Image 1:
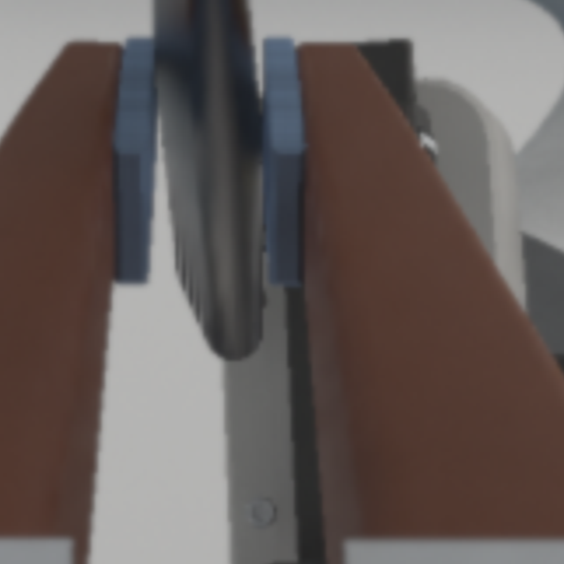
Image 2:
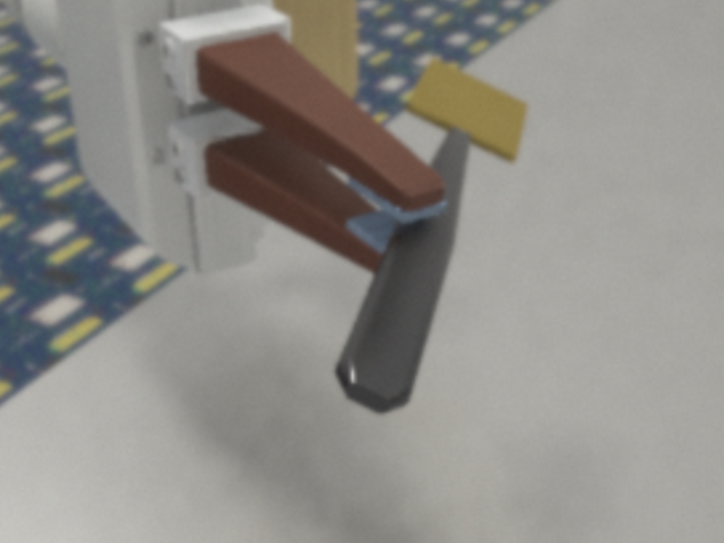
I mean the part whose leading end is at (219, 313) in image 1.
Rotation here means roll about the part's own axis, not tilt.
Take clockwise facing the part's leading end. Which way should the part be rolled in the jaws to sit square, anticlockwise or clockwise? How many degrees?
24° anticlockwise
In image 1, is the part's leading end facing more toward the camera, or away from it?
Away
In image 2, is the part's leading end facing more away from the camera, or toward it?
Toward
